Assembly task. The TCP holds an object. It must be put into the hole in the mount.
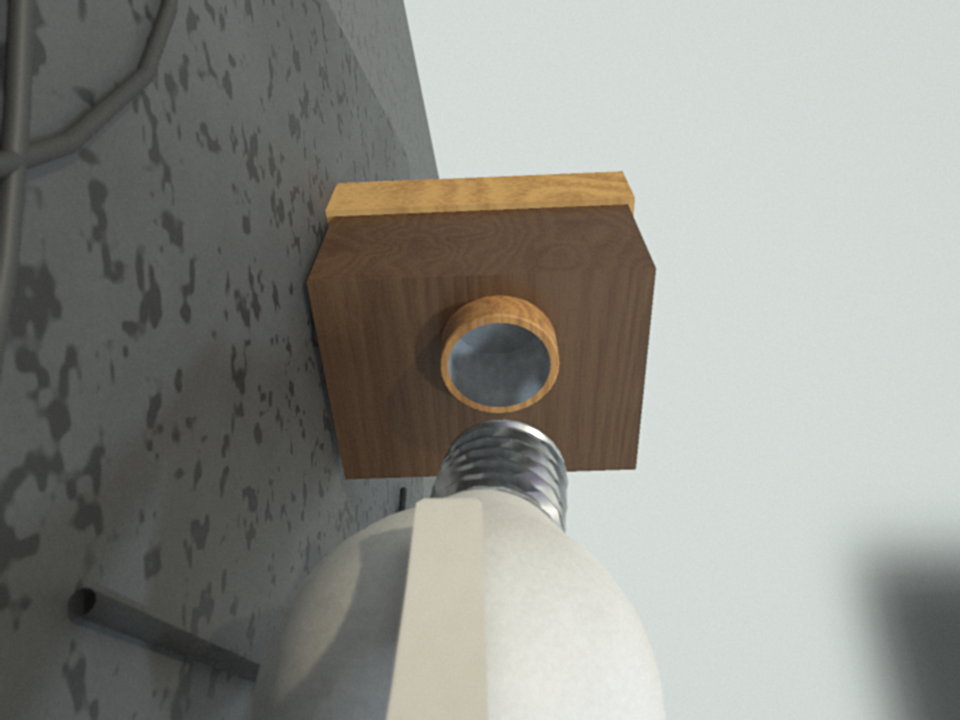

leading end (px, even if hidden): (504, 472)
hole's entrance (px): (499, 366)
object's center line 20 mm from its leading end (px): (493, 532)
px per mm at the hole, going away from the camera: 3.2
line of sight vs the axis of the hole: 34.6°
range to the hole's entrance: 19.2 cm
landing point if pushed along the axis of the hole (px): (499, 348)
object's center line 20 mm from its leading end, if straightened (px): (508, 548)
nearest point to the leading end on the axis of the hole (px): (505, 492)
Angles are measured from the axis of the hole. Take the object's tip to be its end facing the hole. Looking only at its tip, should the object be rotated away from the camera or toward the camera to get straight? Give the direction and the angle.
Toward the camera, 10.8°
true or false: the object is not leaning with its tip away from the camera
false
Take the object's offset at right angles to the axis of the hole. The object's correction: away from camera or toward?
Away from the camera.
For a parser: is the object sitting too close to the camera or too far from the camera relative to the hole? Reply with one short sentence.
It is too close to the camera.
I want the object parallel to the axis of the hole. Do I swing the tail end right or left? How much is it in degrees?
7.4° right
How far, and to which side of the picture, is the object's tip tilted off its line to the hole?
7.4° to the right
